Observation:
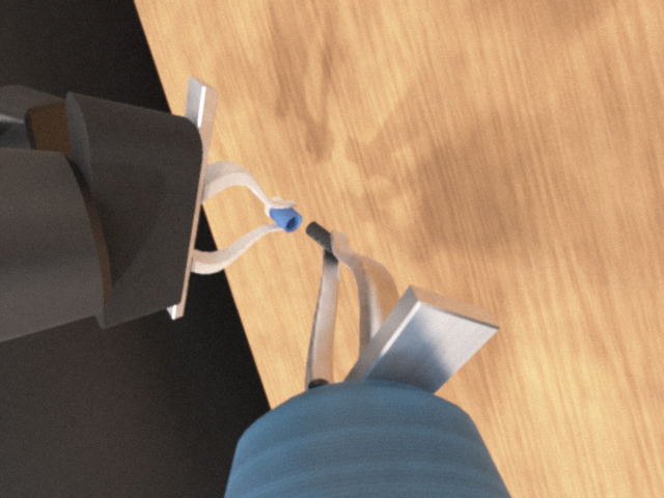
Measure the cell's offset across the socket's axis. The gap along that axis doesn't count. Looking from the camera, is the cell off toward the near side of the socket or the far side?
Near side

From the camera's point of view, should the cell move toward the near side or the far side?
Toward the far side.

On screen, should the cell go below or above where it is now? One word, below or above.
below

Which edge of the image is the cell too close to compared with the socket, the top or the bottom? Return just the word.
top
